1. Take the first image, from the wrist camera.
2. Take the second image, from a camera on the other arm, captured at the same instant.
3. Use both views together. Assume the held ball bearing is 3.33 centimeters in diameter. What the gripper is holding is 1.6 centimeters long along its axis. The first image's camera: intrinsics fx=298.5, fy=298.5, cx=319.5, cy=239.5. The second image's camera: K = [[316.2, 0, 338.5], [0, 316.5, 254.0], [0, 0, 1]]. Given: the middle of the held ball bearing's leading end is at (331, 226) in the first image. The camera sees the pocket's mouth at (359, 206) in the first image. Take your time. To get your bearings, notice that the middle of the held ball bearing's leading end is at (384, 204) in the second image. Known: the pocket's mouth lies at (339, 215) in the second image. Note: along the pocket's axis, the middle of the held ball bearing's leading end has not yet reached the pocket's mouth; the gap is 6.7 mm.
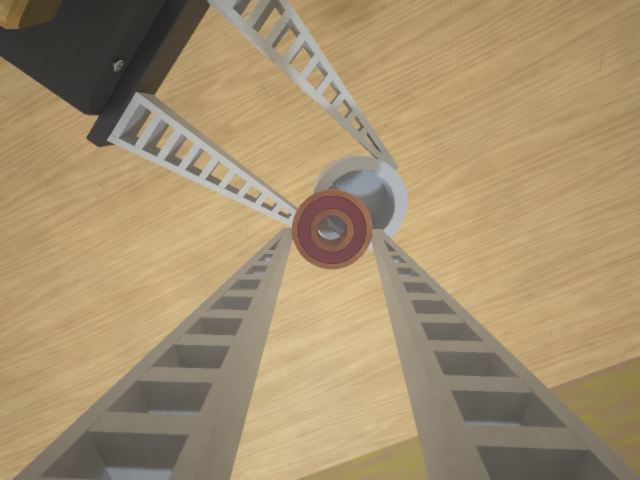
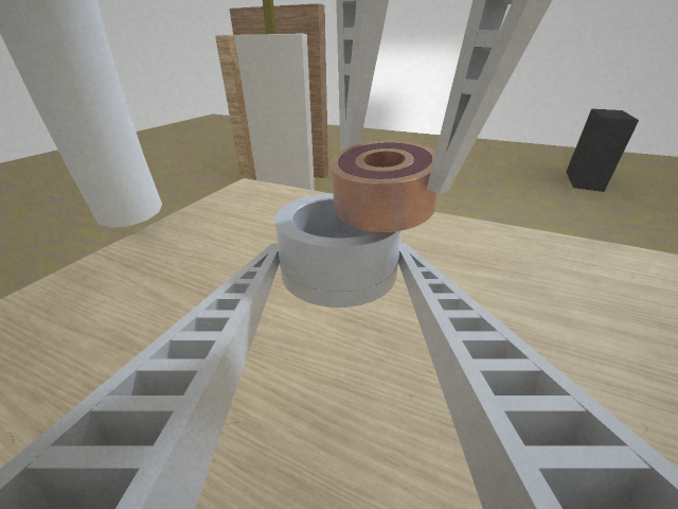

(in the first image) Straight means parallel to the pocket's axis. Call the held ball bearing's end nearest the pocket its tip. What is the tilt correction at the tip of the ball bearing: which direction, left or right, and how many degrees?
Left, 2°
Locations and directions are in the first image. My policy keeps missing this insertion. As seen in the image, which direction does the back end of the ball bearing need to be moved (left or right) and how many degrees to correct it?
Right, 2 degrees
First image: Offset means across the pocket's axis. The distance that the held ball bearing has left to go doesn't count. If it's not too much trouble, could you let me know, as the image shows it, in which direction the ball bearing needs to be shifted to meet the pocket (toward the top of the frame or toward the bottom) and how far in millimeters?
Toward the top of the frame, 8 mm
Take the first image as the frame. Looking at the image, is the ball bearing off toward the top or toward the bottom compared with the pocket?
It's off toward the bottom of the image.
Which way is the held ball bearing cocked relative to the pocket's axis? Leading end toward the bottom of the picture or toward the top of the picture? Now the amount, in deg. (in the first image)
down, 8 degrees
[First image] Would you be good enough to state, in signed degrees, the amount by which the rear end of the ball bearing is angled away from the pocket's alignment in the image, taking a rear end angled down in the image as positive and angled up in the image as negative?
-8°
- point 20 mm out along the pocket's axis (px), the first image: (367, 215)
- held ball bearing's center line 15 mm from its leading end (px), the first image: (332, 230)
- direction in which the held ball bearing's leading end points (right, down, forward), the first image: [0.01, -0.17, 0.99]
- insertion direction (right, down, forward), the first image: [-0.03, -0.30, 0.95]
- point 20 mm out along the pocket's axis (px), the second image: (339, 159)
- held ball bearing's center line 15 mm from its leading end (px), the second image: (384, 160)
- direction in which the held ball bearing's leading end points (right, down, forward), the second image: [0.08, 0.79, 0.61]
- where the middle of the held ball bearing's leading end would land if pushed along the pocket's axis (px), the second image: (382, 222)
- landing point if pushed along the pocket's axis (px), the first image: (330, 222)
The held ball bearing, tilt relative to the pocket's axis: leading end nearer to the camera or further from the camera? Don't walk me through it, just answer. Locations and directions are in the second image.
further
